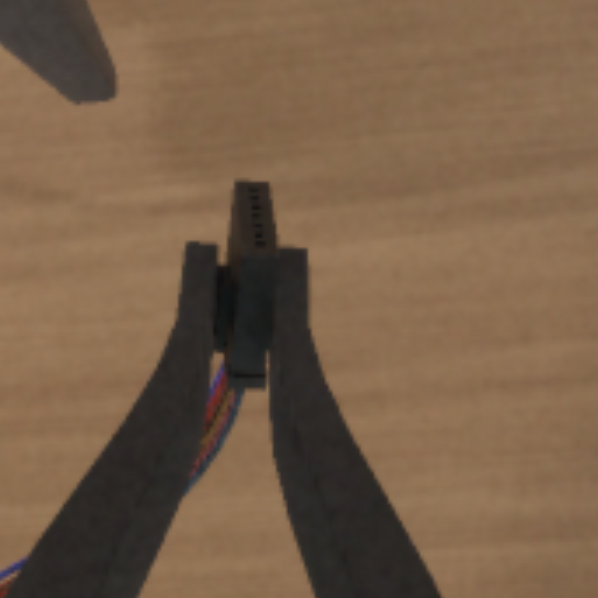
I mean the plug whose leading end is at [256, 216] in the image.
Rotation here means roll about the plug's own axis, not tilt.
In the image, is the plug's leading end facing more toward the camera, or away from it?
Toward
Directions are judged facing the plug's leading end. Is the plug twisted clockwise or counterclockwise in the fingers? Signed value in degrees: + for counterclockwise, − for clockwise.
+5
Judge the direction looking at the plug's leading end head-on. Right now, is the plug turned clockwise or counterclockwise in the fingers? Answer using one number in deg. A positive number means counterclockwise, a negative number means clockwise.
+5
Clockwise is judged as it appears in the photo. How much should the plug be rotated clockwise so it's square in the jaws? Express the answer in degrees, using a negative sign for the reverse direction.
+5
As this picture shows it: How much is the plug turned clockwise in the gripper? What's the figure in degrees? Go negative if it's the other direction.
-5
